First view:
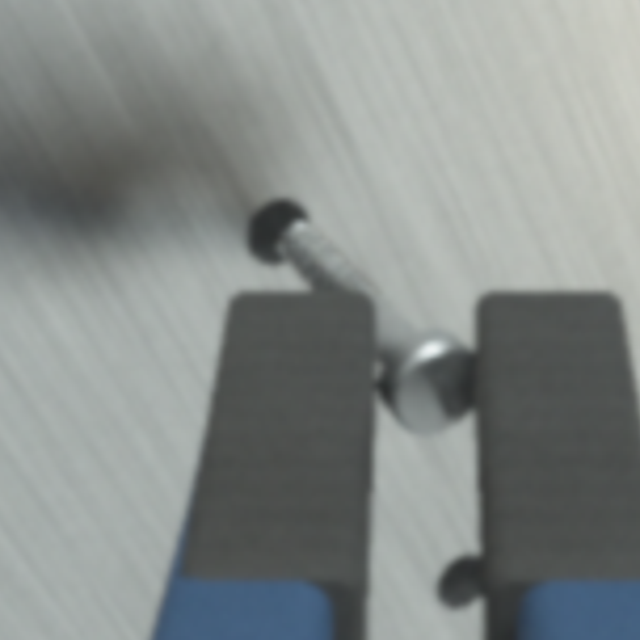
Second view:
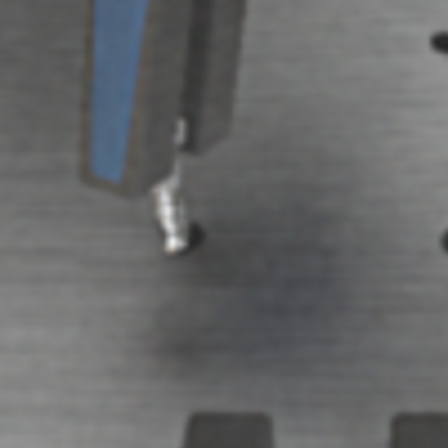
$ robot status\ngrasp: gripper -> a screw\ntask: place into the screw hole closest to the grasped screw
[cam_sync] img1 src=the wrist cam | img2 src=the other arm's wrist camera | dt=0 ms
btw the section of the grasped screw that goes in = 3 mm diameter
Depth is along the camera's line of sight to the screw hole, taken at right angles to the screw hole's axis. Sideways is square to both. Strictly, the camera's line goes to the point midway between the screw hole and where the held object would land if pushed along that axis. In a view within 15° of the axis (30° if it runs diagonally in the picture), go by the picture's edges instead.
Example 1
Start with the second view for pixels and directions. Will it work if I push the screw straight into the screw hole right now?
Not yet. Tilt the screw's rear end 5.2° towards the camera, pivoting on its tip. Move the screw 1 mm right and 1 mm away from the camera. Then push it straight in.

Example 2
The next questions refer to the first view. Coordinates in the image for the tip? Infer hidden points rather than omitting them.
(301, 243)

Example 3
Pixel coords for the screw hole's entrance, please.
(278, 232)

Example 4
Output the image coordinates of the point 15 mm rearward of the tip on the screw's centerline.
(400, 349)

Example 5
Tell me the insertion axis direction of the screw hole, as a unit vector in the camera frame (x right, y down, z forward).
[-0.49, -0.34, 0.80]

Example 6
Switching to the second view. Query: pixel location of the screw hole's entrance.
(186, 236)

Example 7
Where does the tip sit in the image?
(175, 240)

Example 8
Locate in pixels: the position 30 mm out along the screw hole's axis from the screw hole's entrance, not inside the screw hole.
(162, 71)

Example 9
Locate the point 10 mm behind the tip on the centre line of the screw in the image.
(166, 185)

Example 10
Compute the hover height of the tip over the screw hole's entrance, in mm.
0

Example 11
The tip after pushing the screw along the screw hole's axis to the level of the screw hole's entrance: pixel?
(175, 242)

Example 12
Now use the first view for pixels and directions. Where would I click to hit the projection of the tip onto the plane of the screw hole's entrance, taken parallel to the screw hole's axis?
(297, 240)

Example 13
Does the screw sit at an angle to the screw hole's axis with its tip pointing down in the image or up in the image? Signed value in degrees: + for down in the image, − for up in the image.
-5.1

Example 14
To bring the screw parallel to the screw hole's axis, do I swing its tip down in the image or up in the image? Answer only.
down
